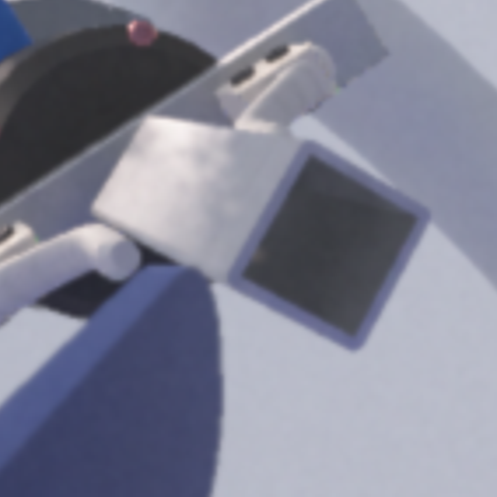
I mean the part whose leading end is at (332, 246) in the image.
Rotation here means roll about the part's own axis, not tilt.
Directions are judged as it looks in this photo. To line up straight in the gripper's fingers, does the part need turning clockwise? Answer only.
Yes

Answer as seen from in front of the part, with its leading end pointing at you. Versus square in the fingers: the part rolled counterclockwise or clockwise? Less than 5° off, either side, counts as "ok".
Counterclockwise
